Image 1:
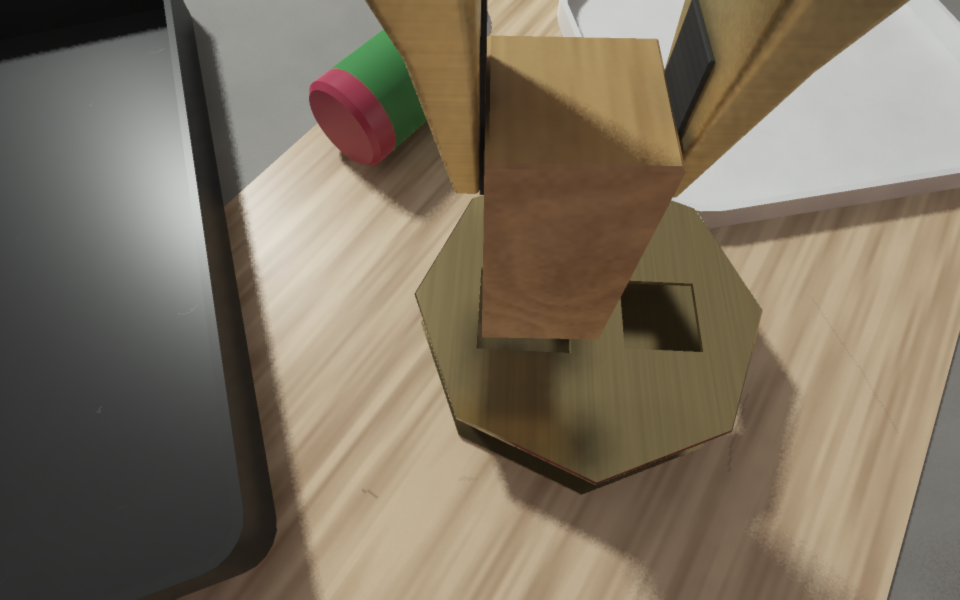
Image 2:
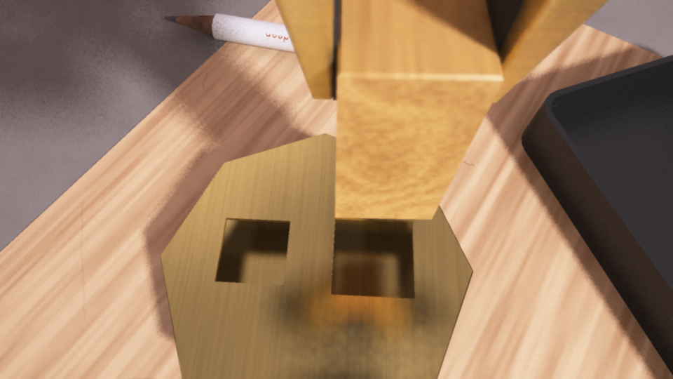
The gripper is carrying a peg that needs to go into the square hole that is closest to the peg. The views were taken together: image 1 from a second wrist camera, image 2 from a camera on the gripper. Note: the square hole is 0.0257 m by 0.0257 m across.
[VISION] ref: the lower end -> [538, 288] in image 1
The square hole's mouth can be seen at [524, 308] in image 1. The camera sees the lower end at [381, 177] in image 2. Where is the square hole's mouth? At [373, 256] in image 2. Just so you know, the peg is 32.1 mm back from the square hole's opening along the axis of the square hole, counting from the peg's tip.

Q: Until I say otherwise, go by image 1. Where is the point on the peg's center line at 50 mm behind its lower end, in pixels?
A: [576, 108]

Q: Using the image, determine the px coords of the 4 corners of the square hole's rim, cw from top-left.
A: [481, 267], [568, 271], [570, 353], [476, 348]

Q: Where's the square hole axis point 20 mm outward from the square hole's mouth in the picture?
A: [530, 272]

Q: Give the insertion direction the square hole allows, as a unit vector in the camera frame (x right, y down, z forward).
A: [-0.01, 0.46, 0.89]

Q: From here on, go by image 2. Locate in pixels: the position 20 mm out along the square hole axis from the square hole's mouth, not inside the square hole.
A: [379, 233]

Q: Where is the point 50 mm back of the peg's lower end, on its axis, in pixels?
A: [413, 27]

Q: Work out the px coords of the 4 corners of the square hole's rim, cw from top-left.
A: [335, 217], [412, 220], [415, 298], [330, 294]

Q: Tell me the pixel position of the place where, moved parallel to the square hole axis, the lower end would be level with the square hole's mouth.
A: [371, 224]

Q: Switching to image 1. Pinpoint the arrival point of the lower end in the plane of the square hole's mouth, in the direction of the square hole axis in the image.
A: [526, 344]

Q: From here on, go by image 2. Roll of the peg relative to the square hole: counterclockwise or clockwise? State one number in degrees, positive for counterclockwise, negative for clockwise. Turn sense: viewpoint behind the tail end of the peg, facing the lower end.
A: 2

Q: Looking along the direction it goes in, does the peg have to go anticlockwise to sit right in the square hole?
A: No

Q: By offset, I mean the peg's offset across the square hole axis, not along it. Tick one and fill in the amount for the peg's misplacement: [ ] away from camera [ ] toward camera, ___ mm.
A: Away from camera, 10.7 mm

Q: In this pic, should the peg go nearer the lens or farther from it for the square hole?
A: Nearer
